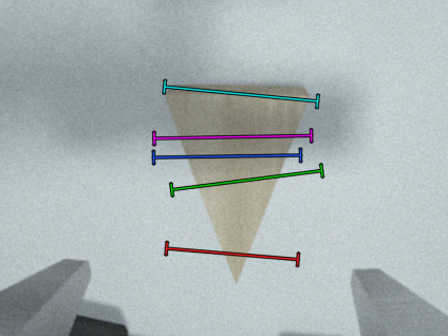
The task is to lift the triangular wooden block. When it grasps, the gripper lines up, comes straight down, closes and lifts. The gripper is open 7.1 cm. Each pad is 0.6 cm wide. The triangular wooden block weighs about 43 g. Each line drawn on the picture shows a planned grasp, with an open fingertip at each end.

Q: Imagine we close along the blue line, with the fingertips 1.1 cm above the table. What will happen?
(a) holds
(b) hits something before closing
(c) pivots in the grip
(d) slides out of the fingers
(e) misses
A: a
